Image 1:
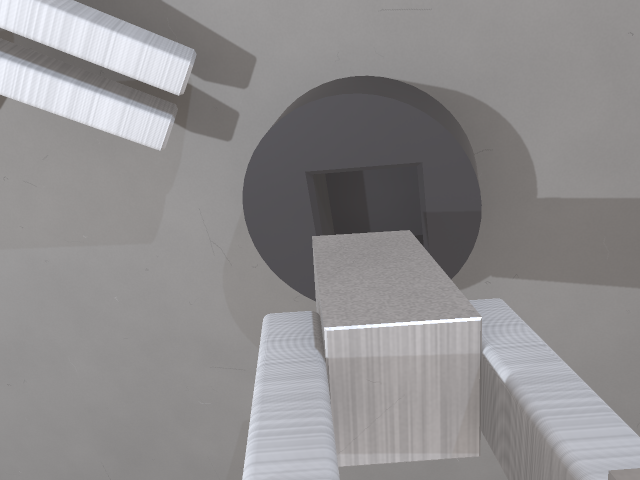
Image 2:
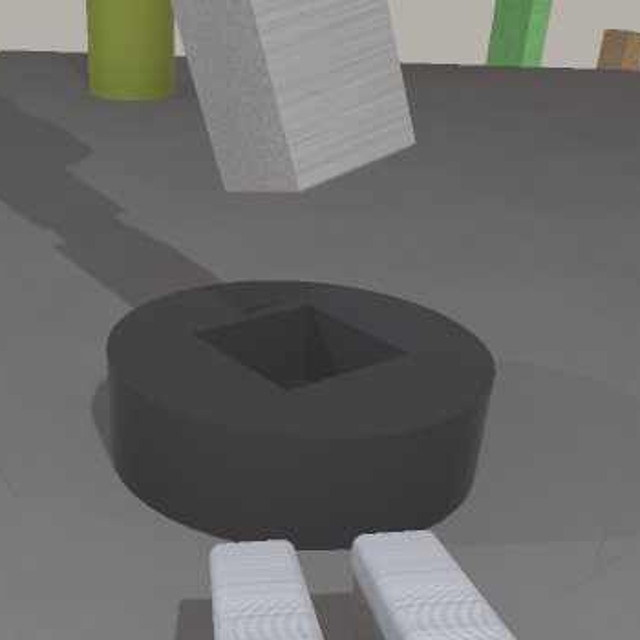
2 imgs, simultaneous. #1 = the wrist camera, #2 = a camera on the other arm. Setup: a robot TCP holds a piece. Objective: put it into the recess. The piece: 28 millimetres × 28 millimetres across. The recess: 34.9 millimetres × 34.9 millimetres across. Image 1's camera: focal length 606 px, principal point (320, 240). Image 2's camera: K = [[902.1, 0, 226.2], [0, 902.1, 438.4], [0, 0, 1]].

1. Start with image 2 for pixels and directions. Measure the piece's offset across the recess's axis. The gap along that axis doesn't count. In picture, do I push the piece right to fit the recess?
No
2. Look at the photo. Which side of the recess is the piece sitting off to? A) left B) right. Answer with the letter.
B
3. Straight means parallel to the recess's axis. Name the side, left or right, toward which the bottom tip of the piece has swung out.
right
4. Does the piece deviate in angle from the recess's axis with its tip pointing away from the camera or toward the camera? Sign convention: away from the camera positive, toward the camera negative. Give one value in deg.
-3
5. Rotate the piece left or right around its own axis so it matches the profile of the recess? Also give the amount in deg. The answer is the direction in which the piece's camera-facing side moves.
5 degrees right
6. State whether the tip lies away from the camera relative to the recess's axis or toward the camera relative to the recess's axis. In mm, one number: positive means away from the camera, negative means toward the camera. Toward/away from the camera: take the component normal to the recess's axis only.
2.6
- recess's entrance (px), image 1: (369, 220)
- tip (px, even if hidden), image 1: (362, 279)
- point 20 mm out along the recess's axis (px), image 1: (362, 248)
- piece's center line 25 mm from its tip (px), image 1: (373, 309)
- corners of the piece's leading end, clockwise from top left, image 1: (313, 237), (407, 231), (409, 319), (318, 325)
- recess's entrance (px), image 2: (299, 336)
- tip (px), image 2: (317, 170)
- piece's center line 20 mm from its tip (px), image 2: (292, 66)
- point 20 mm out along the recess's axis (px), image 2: (307, 246)
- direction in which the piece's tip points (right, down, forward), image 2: [0.28, 0.87, 0.40]
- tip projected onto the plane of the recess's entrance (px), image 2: (303, 332)
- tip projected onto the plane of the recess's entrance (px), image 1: (374, 226)
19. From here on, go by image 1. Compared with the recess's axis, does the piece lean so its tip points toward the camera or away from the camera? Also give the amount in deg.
16 degrees away
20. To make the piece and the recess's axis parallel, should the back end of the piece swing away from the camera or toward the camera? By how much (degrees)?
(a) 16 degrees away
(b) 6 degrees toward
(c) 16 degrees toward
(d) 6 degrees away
a
